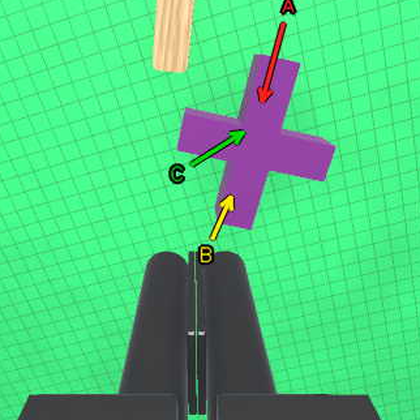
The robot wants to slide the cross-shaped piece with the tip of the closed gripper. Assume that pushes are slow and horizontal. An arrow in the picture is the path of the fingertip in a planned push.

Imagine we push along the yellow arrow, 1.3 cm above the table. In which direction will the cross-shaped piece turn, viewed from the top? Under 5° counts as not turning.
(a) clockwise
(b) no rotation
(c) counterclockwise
b
